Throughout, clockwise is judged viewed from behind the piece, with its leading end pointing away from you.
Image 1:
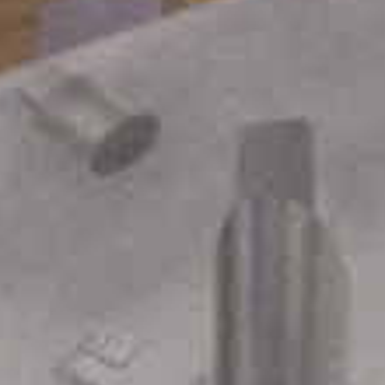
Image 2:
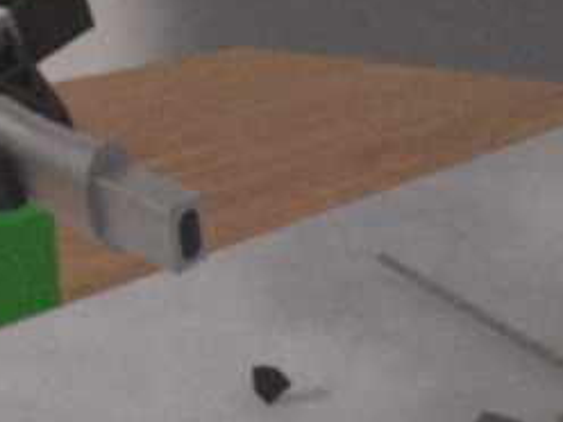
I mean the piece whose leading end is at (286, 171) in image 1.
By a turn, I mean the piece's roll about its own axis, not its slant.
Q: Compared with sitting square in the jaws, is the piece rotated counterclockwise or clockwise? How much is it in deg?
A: counterclockwise, 10°
